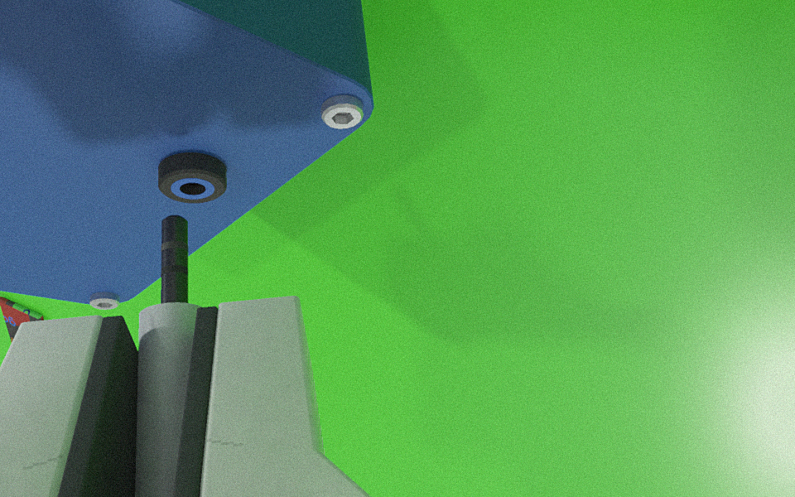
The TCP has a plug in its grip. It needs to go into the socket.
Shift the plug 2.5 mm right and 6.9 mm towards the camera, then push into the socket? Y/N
No. That move goes the wrong way. Move the plug 2.5 mm right and 6.9 mm away from the camera. Then push it straight in.
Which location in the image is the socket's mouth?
[192, 188]
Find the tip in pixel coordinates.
[174, 218]
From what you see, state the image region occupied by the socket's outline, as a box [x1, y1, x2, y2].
[179, 182, 205, 194]
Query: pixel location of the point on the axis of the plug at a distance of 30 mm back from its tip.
[174, 438]
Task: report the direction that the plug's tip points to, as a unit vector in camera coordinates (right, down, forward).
[-0.12, -0.91, 0.40]
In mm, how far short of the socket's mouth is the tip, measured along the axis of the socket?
8.8 mm
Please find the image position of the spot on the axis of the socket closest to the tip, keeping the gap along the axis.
[192, 240]
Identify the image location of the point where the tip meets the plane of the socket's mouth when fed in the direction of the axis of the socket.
[175, 164]
